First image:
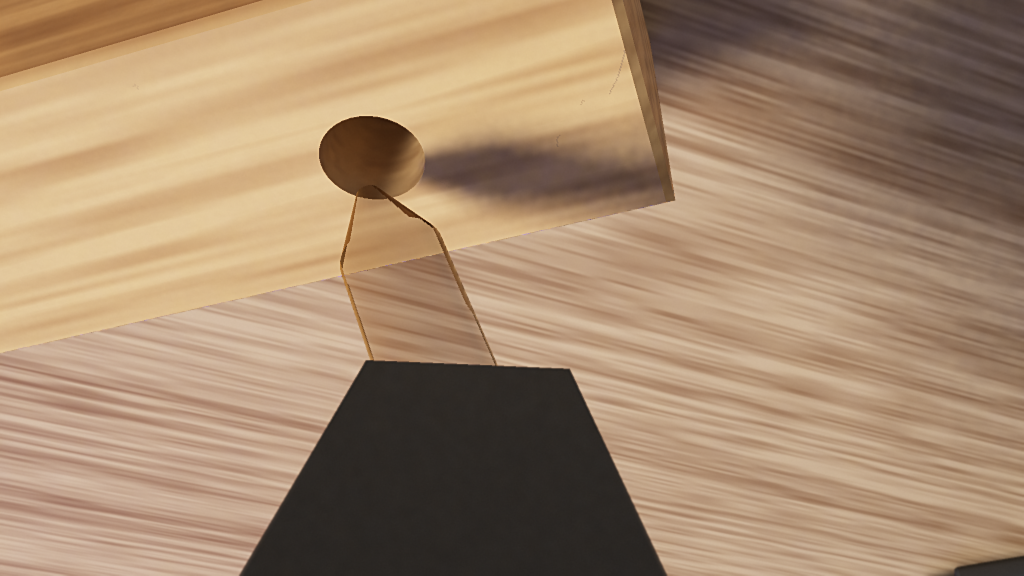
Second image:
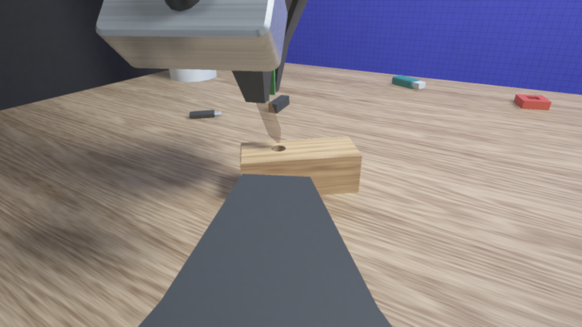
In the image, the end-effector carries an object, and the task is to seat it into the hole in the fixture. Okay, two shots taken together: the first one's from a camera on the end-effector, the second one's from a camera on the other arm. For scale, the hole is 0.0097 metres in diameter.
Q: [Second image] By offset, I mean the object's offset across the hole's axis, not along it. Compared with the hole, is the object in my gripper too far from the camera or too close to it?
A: It's too far from the camera.
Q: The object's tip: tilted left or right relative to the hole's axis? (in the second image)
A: right
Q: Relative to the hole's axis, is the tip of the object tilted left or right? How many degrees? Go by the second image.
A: 19° right
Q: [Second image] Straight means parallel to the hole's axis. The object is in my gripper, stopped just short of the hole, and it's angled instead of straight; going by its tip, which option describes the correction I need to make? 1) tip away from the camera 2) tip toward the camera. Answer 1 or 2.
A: 1
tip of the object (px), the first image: (368, 194)
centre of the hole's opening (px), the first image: (372, 159)
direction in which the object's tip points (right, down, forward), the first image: [-0.34, -0.71, 0.62]
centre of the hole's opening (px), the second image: (278, 148)
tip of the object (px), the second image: (278, 142)
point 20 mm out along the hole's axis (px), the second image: (277, 120)
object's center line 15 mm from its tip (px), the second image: (270, 121)
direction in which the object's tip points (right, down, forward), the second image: [0.34, 0.88, 0.34]
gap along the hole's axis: 4.1 mm
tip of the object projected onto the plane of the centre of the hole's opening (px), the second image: (278, 148)
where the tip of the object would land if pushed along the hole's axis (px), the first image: (372, 165)
